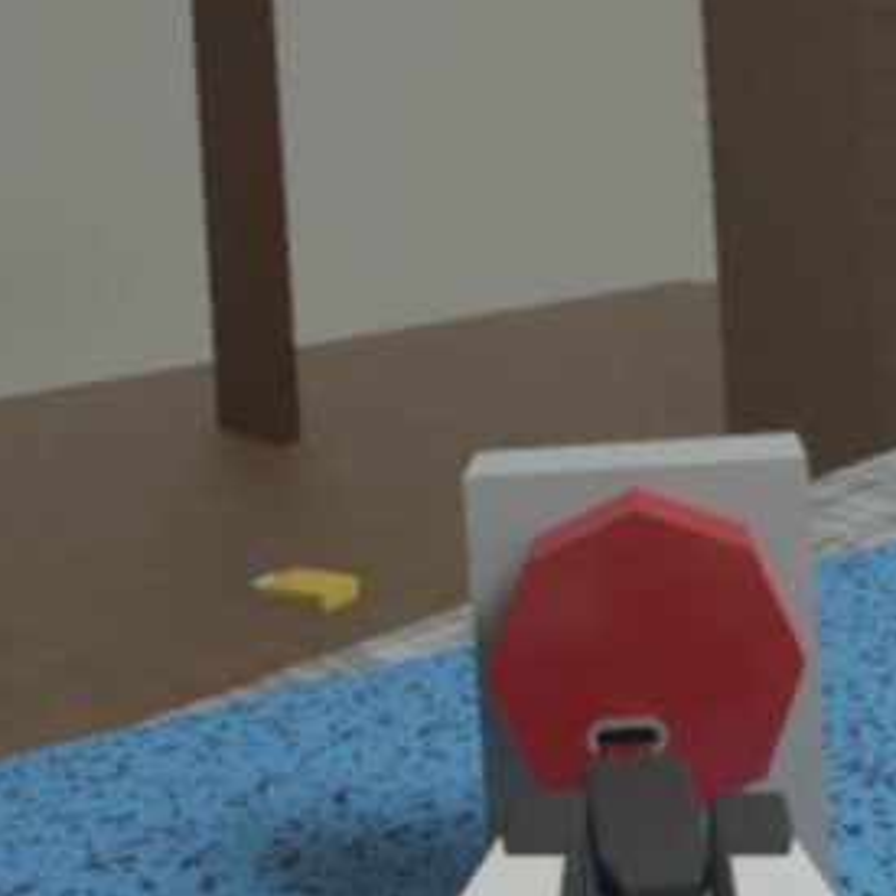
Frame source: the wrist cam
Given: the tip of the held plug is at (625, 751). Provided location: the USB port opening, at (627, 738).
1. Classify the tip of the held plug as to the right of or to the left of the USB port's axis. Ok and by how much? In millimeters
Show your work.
Leading end at (625, 751), USB port at (627, 738)
Gap along the axis ≈ 3.6 mm
Pushed straight in, it lands at (626, 739)
Its miss has a component of 1.2 px left
Scale that way ≈ 7.16 px/mm
Offset = 1.2 / 7.16 = 0.2 mm
Answer: left, 0.2 mm
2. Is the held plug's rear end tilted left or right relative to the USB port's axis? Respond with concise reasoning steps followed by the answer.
Leading end at (625, 751)
30 mm back along its center line: (655, 874)
If it were straight, that would be at (622, 876)
The difference has a component of 33.1 px right
At about 8.78 px/mm, that's 33.1 / 8.78 = 3.8 mm
Its rear end leans asin(3.8 / 30) = 7° that way, so its leading end points left
Answer: right
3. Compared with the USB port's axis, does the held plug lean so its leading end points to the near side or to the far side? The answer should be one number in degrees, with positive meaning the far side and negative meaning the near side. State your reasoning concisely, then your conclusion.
Leading end at (625, 751)
30 mm back along its center line: (655, 874)
If it were straight, that would be at (622, 876)
The difference has a component of 2.1 px to the near side
At about 8.76 px/mm, that's 2.1 / 8.76 = 0.2 mm
Its rear end leans asin(0.2 / 30) = 0° that way
Answer: 0
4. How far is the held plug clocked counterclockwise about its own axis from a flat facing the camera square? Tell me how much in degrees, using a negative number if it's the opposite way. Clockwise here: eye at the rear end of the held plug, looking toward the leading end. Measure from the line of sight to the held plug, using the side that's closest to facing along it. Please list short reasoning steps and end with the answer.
Across its leading end, its midline runs from (596, 753) to (655, 749)
Square to the camera, that would run from (596, 760) to (654, 743)
So it's rolled about 13° clockwise
Answer: -13
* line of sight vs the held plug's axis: 26°
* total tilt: 7°
